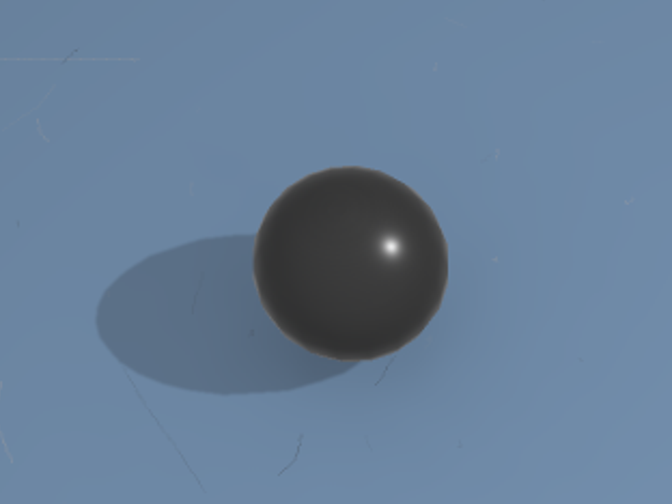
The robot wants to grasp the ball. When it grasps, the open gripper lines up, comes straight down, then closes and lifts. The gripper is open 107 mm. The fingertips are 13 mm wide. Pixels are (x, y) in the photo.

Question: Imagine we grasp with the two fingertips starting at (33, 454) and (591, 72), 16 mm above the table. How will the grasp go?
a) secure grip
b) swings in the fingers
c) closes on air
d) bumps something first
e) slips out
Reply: a
